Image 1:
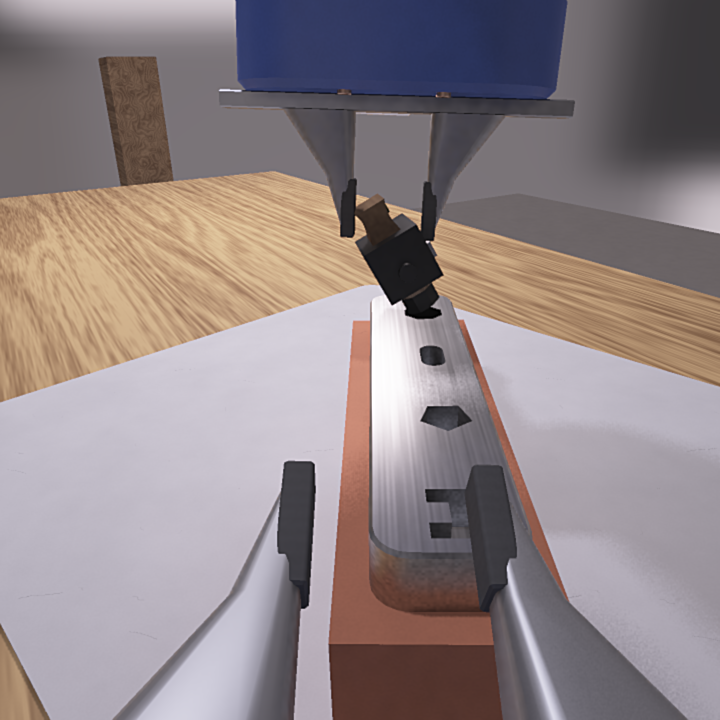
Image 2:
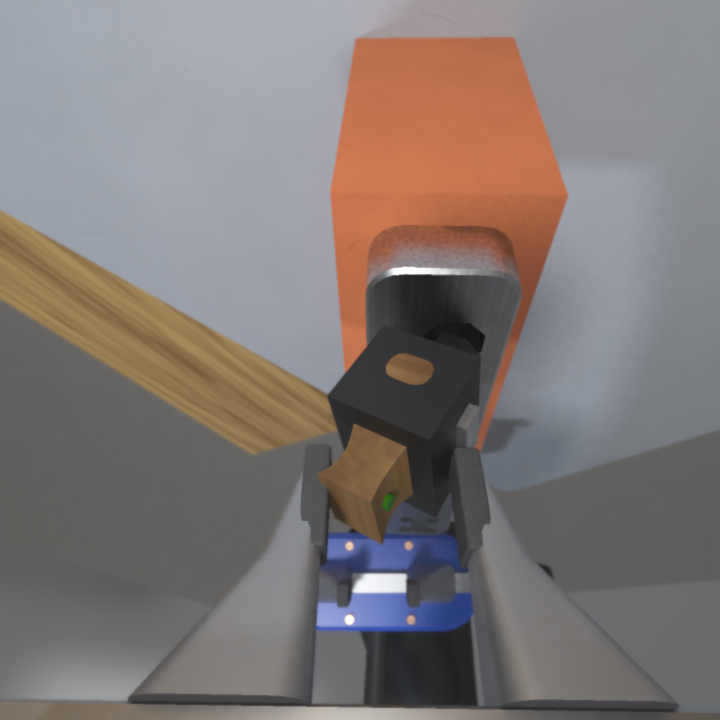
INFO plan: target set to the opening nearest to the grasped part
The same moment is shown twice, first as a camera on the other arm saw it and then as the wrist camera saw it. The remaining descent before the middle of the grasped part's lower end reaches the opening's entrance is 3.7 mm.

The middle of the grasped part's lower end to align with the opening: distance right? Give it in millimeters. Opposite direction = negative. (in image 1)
0
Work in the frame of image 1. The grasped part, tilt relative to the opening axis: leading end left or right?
right
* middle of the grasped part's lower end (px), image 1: (423,304)
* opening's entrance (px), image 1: (423,312)
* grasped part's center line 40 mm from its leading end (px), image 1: (377,222)
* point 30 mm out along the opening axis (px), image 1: (424,242)
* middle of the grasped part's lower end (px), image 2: (454,354)
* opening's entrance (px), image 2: (453,343)
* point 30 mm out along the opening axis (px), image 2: (460,447)
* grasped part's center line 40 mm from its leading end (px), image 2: (371,479)
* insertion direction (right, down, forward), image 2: [0.06, -0.78, 0.62]
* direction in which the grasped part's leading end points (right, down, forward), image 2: [0.54, -0.67, 0.51]
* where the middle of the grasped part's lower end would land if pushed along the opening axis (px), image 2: (453,343)
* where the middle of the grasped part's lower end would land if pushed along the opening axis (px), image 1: (423,312)
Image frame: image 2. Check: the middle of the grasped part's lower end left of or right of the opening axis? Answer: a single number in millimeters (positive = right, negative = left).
0
